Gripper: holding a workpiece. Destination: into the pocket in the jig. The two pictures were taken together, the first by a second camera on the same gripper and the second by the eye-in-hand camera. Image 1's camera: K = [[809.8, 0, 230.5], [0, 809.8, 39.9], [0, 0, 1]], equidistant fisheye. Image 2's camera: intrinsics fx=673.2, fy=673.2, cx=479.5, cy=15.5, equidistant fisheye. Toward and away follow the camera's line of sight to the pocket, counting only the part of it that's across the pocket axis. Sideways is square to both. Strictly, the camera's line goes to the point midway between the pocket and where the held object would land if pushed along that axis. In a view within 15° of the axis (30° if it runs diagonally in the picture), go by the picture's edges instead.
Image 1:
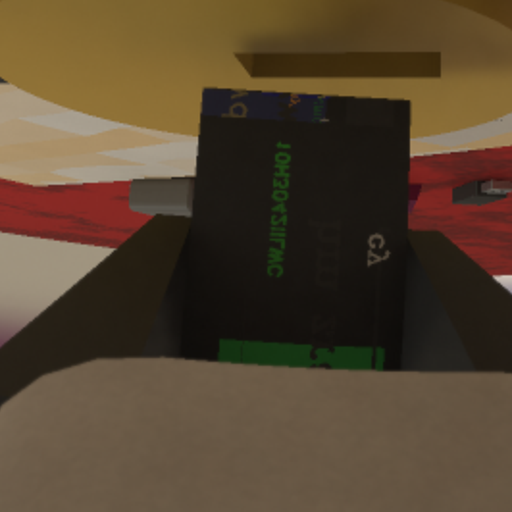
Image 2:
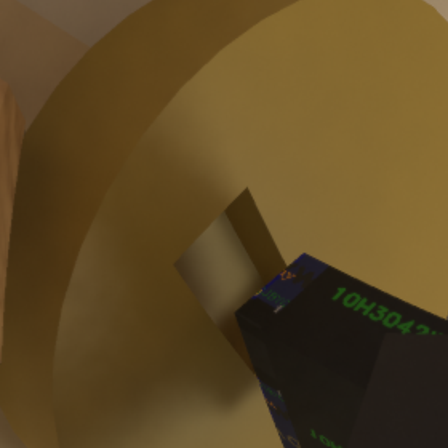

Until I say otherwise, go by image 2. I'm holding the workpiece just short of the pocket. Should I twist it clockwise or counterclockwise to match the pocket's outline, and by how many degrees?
Counterclockwise, 12 degrees.
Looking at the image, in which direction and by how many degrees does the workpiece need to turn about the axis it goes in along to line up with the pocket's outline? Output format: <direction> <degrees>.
counterclockwise 12
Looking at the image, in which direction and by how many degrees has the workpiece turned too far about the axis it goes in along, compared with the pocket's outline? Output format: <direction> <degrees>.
clockwise 12
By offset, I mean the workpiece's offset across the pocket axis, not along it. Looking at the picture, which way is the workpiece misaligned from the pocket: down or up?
Down
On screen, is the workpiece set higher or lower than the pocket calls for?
lower
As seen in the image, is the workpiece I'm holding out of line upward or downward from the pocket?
downward
